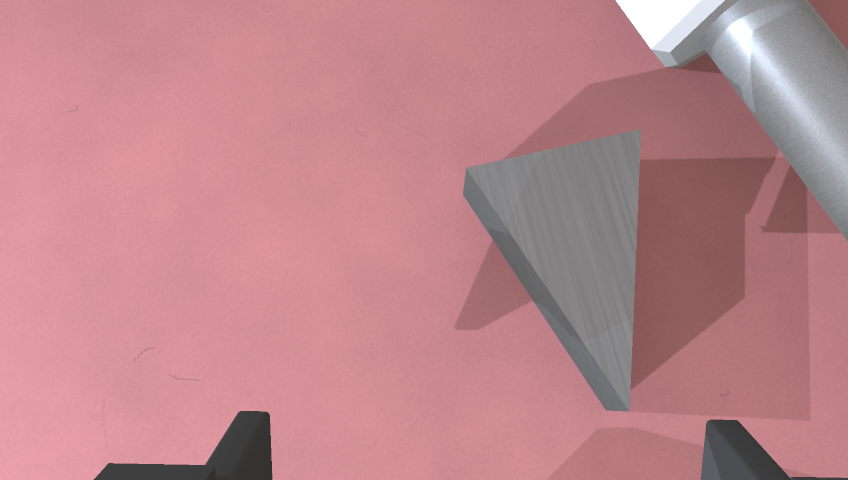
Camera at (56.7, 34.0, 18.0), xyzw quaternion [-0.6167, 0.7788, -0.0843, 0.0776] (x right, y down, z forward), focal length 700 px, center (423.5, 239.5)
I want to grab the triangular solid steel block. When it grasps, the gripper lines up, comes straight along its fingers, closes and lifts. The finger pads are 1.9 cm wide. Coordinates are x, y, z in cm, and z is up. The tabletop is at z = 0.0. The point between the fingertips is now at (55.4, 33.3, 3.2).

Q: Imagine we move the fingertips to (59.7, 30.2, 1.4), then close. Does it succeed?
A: Yes.

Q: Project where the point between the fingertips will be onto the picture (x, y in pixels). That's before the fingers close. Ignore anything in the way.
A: (561, 243)

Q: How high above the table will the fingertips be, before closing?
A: 1.4 cm

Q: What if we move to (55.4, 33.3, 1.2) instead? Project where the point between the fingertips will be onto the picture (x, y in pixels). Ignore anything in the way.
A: (478, 450)

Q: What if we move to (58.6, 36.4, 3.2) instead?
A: (306, 338)

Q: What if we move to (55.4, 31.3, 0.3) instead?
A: (555, 428)
